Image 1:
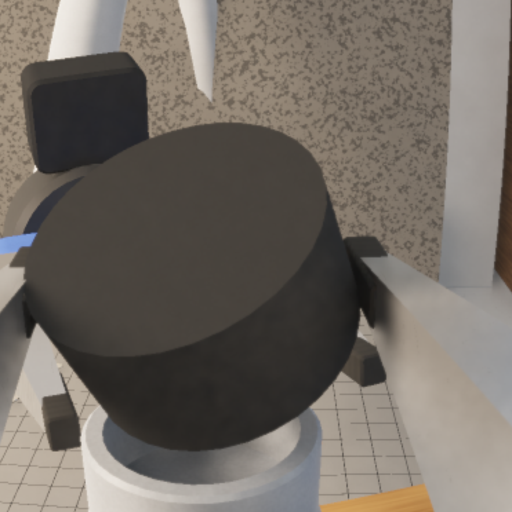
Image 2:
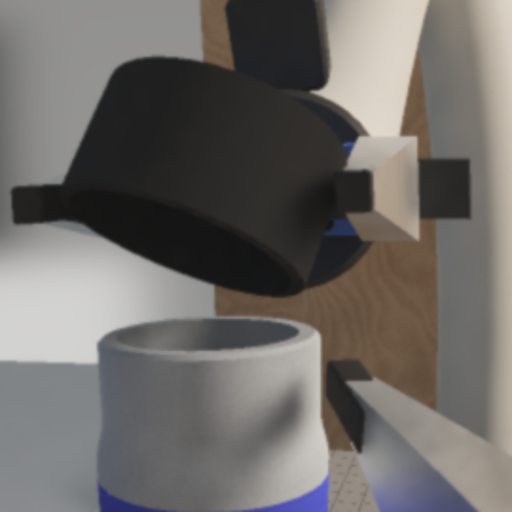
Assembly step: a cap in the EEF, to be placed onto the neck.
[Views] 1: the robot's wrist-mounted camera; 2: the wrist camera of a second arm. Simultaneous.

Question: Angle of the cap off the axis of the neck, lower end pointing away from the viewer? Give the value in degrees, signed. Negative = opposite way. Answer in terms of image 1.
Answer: 24
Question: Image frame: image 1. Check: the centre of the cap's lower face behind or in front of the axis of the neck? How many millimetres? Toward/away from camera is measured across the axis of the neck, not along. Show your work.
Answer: Image 1: lower end at [220, 328], neck at [201, 426]
Image 2: lower end at [179, 244], neck at [208, 333]
Let g be the gap along the axis, d the offset away from image 1's camera, and s the offset to the right in image 1
s ≈ 4.0 mm
In image 1 it looks 17.6 mm out along the axis: 0.85 g + 0.53 d - 0.01 s = 17.6
In image 2 it looks 17.5 mm out along the axis: 0.98 g - 0.17 d + 0.04 s = 17.5
Solving: g = 18.4 mm, d = 3.8 mm
Final answer: Behind, 3.8 mm
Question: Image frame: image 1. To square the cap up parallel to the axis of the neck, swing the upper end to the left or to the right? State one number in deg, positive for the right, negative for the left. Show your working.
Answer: Lower end at [220, 328]
20 mm back along its center line: [182, 254]
If it were straight, that would be at [218, 223]
The difference has a component of 36.6 px to the left
At about 5.96 px/mm, that's 36.6 / 5.96 = 6.1 mm
Its upper end leans asin(6.1 / 20) = 18° that way, so its lower end points to the right
Final answer: 18
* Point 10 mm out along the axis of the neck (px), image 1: [199, 379]
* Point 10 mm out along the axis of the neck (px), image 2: [206, 284]
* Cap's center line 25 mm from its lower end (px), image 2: [223, 134]
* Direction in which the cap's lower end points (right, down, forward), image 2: [-0.37, 0.93, -0.08]
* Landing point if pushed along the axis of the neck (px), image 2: [183, 336]
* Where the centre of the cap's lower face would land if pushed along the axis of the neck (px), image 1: [222, 414]
